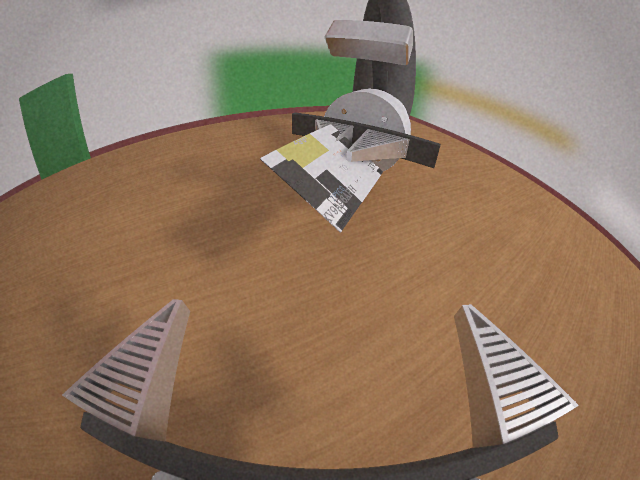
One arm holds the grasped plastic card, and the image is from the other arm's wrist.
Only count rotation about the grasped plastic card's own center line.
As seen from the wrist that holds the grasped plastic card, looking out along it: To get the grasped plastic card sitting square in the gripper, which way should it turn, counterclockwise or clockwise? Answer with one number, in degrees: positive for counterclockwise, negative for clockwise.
-31

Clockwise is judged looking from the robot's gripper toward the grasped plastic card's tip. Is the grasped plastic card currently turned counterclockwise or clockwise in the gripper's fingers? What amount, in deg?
counterclockwise, 31°

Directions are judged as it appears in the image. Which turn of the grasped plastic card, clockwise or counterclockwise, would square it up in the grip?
counterclockwise

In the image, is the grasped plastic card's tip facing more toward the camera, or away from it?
toward

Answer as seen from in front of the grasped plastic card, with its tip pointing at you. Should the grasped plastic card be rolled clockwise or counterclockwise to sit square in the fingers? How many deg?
counterclockwise, 31°
